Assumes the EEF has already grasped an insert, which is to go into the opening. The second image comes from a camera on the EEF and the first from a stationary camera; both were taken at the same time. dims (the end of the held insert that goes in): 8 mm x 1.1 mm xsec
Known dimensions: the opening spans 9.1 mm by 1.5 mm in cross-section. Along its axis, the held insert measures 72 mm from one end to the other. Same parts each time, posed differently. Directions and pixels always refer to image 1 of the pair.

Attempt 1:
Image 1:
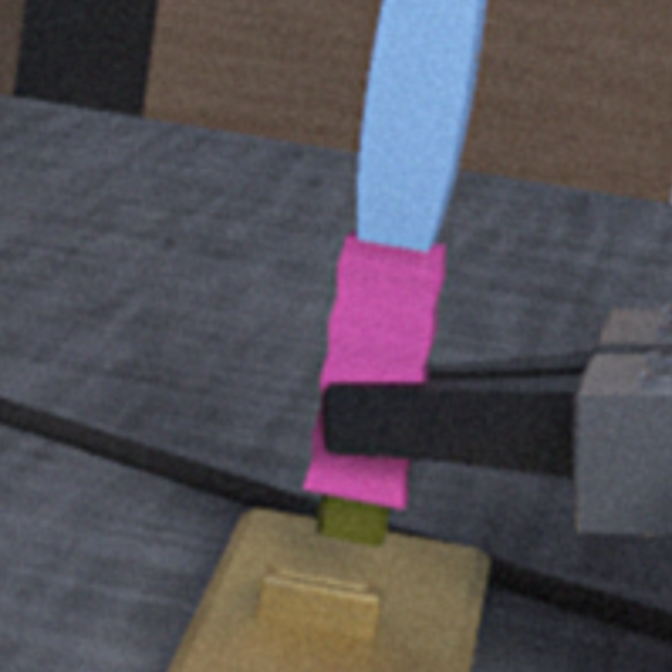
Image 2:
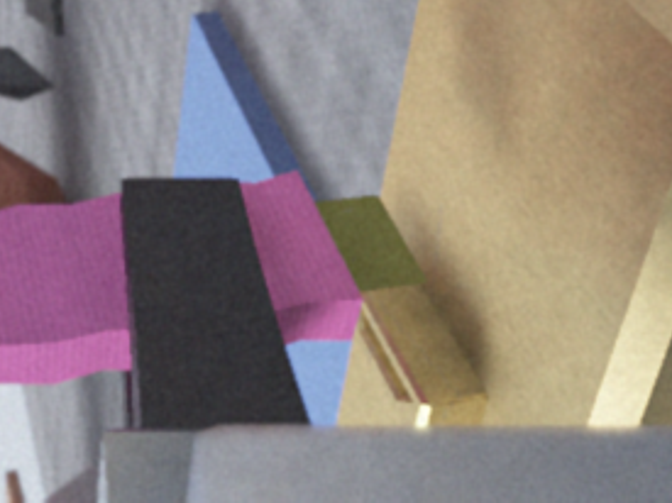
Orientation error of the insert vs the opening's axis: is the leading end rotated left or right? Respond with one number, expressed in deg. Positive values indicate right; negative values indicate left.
0.0

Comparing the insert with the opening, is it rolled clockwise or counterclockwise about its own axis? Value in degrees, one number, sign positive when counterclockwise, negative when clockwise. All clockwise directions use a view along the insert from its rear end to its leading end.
-4.1

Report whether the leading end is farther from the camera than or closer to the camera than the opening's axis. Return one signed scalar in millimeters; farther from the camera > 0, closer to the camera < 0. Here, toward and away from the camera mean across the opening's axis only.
12.7

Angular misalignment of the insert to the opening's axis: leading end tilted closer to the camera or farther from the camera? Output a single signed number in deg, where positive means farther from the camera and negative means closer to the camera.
0.0

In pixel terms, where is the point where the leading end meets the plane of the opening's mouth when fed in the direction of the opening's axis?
(347, 549)

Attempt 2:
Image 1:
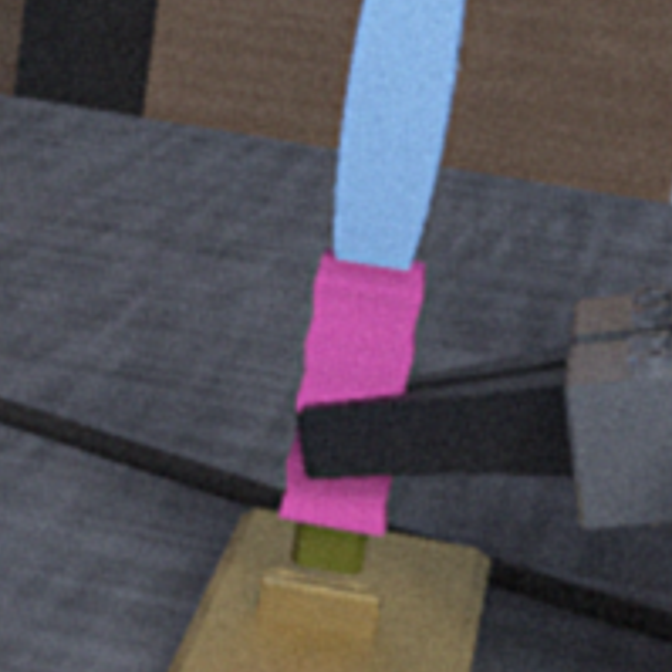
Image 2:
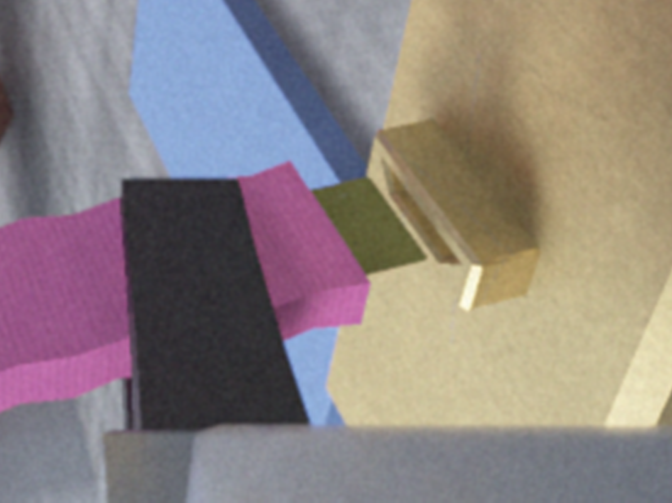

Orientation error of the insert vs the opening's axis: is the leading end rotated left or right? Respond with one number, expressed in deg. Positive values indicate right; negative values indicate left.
0.0

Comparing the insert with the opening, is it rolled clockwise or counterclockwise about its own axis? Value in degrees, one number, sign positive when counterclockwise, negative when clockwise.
0.0

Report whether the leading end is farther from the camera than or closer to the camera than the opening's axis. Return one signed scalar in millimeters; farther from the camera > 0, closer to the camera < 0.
0.0

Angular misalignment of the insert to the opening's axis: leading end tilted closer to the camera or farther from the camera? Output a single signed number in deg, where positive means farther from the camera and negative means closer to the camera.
0.0

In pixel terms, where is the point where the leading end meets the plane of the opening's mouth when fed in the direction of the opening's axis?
(323, 581)

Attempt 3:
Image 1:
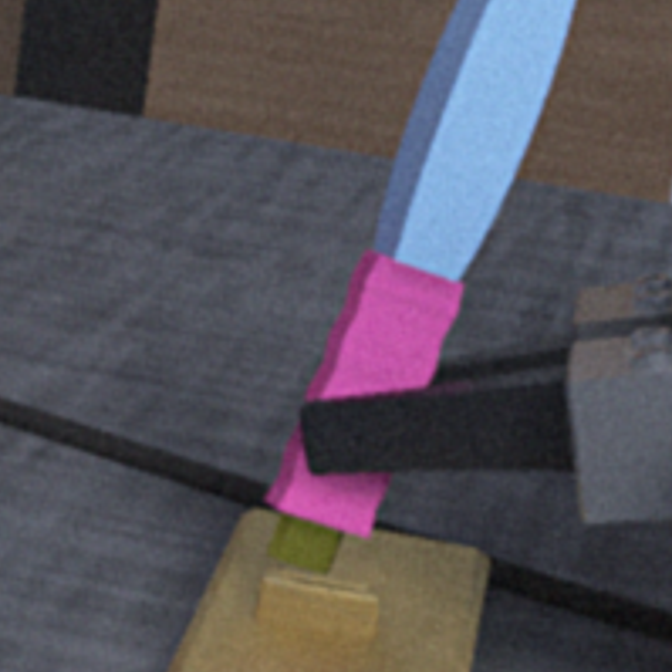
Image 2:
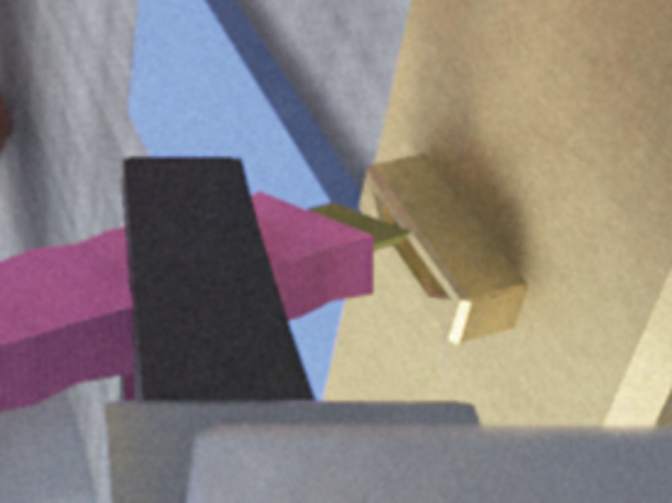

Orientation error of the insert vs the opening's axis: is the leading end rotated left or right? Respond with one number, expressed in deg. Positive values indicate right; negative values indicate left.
-12.0

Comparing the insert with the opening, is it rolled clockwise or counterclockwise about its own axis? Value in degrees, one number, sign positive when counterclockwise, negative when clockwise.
26.6

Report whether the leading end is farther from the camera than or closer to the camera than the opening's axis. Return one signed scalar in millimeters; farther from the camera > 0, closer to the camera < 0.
0.4

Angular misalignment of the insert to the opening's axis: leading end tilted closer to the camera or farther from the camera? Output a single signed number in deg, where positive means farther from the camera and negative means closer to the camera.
-10.7

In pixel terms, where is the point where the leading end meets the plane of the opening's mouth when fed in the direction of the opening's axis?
(297, 576)

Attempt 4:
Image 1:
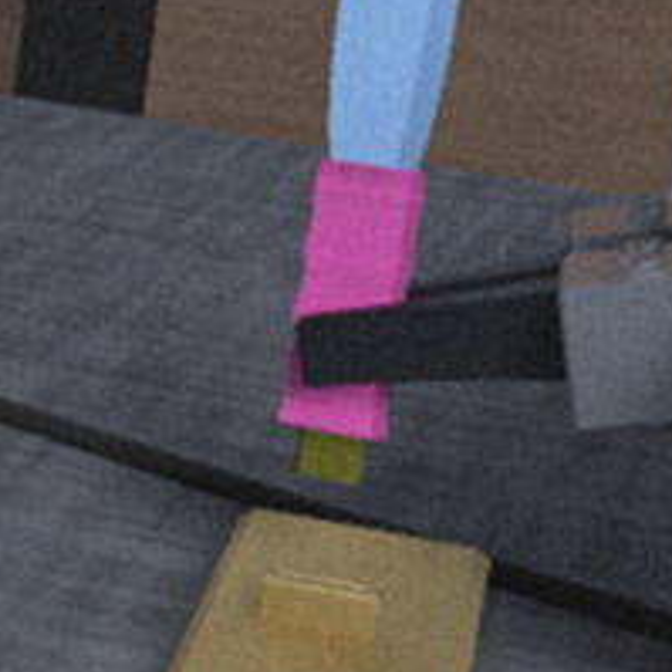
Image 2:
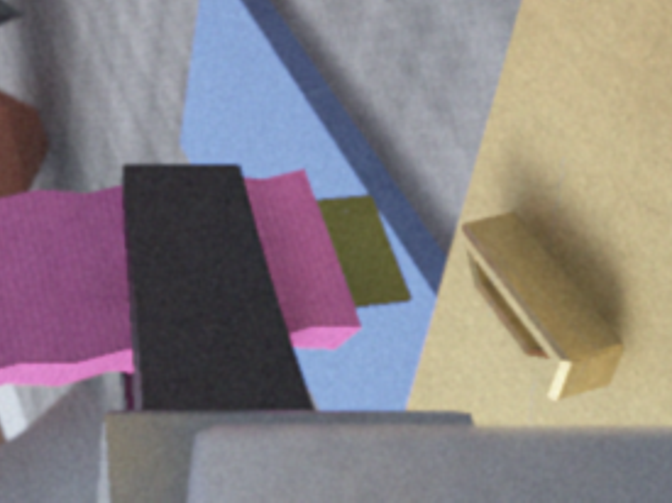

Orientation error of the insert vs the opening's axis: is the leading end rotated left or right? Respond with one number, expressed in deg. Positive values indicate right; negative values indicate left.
0.0

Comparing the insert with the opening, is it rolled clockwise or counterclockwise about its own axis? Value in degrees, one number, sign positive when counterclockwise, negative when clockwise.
-19.9

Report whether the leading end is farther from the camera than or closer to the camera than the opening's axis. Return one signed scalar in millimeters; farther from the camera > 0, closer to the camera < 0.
7.3

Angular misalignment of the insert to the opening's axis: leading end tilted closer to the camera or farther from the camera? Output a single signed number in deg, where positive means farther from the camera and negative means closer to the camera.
-9.6

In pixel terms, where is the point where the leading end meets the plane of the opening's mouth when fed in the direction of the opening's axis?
(311, 558)

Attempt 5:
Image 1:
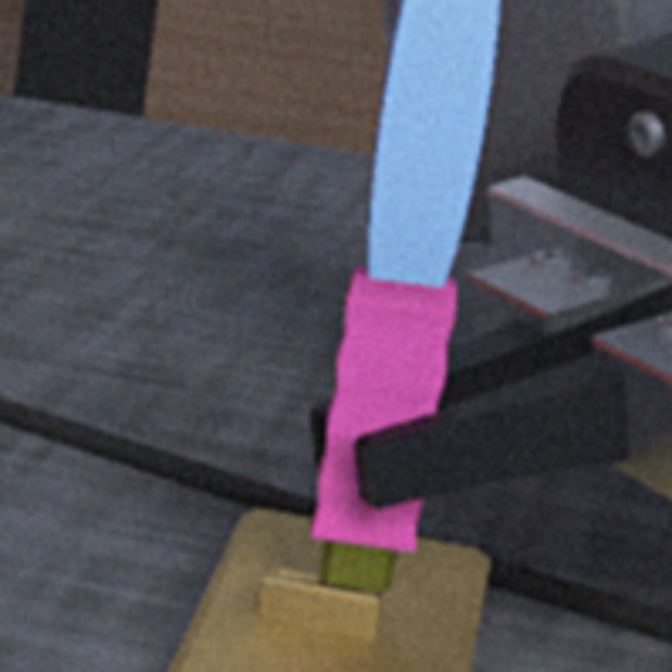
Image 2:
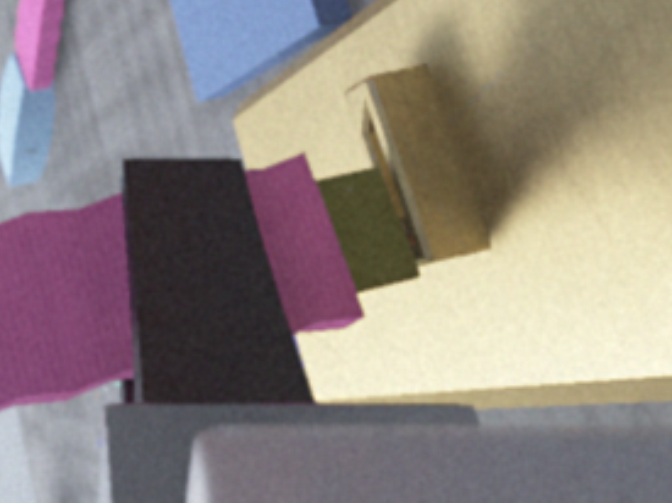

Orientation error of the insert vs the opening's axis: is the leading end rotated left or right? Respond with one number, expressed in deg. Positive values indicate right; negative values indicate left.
0.0

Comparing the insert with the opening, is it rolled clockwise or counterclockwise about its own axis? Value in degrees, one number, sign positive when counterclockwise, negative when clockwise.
7.2

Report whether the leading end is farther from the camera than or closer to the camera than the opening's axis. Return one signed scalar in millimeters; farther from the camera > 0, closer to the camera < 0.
-0.2

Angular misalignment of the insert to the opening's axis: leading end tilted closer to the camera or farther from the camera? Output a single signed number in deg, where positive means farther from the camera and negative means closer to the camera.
0.0

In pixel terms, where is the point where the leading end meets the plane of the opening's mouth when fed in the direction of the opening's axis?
(354, 587)

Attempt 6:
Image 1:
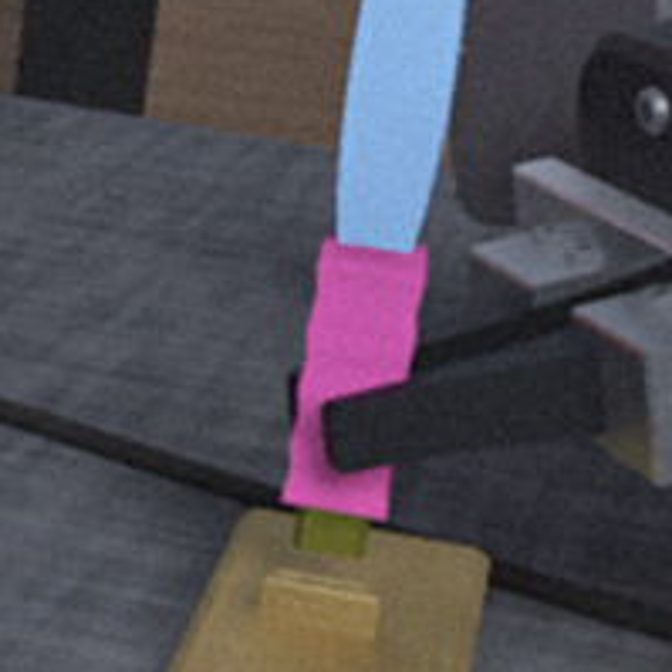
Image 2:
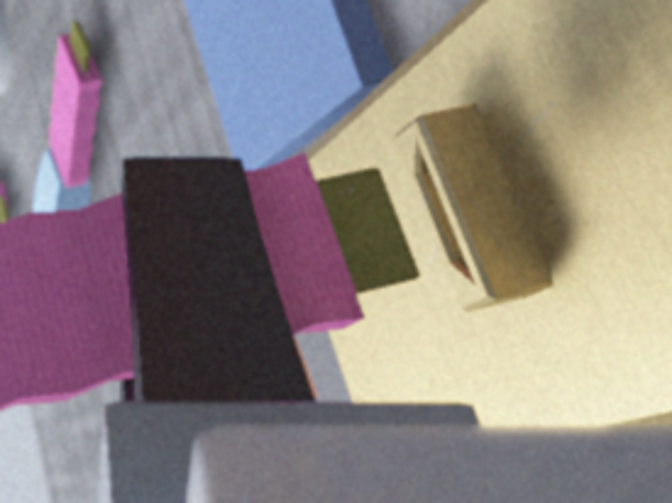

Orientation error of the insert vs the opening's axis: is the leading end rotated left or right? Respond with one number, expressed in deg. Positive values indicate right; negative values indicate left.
0.0

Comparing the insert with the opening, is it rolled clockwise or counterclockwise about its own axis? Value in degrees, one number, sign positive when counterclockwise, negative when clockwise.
0.0

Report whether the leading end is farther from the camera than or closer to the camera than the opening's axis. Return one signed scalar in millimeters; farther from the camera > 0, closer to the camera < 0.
0.2

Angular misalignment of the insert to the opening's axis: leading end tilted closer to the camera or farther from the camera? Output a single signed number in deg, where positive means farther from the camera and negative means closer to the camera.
0.1

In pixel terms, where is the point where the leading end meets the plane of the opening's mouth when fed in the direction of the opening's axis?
(323, 581)
